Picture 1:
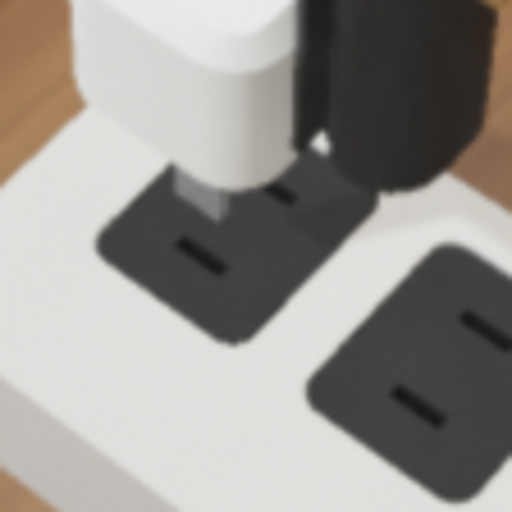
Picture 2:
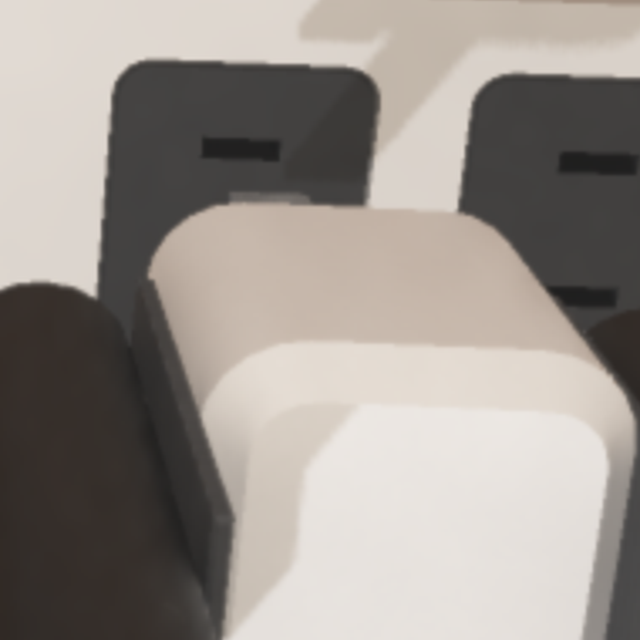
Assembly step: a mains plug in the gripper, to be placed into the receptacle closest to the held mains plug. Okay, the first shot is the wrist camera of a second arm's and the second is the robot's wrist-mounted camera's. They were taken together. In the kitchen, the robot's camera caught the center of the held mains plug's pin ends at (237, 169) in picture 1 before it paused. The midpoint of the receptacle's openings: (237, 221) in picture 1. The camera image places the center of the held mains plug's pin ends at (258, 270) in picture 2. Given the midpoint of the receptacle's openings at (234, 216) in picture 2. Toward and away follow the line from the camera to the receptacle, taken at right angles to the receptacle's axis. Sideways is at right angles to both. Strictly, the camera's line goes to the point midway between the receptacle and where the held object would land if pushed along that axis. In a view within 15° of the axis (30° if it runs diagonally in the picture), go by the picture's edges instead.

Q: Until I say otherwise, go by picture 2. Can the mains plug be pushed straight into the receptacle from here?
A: Yes. It's lined up and straight, so guide it straight in.
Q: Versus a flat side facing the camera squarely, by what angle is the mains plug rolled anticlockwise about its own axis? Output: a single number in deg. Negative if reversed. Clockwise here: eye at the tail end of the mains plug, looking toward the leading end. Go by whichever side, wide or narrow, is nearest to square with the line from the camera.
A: -28
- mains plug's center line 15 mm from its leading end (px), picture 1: (238, 90)
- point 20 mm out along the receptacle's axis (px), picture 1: (237, 119)
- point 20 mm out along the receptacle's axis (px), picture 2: (283, 323)
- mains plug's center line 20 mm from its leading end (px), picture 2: (316, 392)
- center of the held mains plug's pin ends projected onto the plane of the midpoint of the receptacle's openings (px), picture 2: (234, 217)
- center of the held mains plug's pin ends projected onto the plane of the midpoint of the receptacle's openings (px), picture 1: (236, 221)
